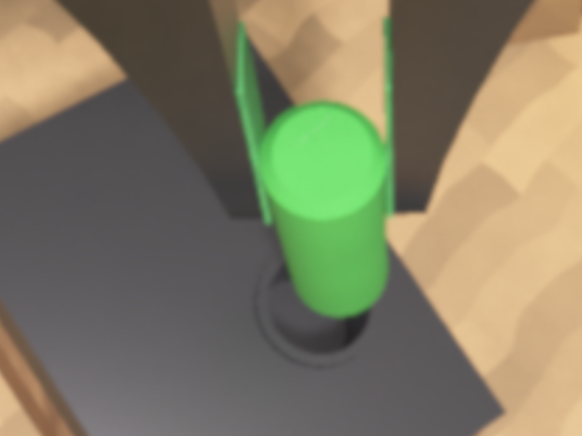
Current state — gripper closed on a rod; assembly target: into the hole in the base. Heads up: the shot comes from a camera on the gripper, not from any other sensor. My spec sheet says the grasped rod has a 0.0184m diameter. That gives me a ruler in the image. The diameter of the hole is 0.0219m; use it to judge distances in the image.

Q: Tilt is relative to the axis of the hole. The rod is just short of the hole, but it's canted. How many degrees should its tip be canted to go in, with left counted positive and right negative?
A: +16°

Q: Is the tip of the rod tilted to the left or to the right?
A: The tip is tilted to the right.

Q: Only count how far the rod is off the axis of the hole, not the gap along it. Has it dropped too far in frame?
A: No

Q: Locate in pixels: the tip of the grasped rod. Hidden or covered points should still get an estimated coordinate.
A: [340, 272]

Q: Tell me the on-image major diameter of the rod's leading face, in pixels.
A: 74 px

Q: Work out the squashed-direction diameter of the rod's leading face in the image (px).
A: 71 px

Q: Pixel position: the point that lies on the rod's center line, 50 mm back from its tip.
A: [326, 184]

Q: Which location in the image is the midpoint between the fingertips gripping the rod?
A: [329, 190]

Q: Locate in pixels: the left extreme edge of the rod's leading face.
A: [302, 272]

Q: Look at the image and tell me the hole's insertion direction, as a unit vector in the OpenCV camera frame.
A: [-0.28, 0.29, 0.91]

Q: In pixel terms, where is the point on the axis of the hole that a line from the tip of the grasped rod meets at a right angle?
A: [340, 279]

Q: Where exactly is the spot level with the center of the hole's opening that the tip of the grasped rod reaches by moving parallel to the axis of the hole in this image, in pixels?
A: [319, 296]
